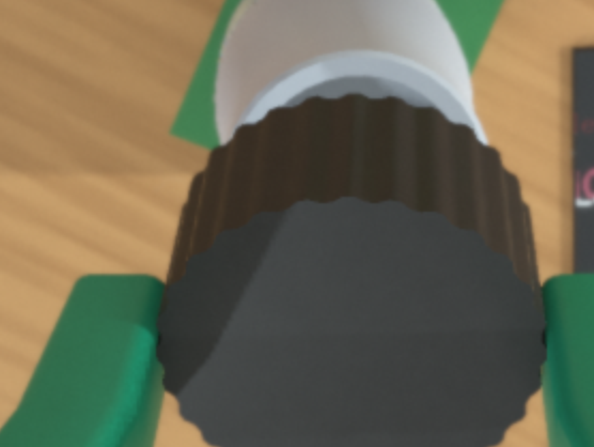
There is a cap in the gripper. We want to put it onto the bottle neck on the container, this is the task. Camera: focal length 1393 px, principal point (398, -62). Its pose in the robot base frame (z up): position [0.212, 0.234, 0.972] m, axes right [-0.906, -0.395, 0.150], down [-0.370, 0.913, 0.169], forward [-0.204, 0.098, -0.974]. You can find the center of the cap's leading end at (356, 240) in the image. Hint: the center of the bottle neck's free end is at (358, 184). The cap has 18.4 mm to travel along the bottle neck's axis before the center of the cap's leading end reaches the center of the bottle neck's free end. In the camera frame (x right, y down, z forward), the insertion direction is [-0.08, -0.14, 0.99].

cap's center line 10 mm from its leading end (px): (353, 302)
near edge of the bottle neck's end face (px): (338, 58)
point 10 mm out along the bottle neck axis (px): (362, 211)
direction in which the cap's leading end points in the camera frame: [0.00, -0.46, 0.89]
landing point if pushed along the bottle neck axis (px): (348, 188)

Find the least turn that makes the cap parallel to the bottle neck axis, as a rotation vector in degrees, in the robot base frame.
[19, 3, -1]

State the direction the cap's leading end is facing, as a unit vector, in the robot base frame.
[-0.01, -0.33, -0.94]

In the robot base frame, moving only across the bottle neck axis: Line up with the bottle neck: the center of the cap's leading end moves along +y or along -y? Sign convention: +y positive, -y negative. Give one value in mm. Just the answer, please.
-0.9

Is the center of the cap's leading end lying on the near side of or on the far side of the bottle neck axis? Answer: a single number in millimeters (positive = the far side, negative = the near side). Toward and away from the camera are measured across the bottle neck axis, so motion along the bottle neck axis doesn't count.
+0.3

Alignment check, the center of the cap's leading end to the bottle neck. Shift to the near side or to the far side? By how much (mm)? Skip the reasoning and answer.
0.3 mm to the near side

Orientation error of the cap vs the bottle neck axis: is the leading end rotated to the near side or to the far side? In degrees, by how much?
18.3° to the near side

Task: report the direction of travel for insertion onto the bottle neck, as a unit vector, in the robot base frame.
[-0.07, 0.00, -1.00]
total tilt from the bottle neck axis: 19.6°
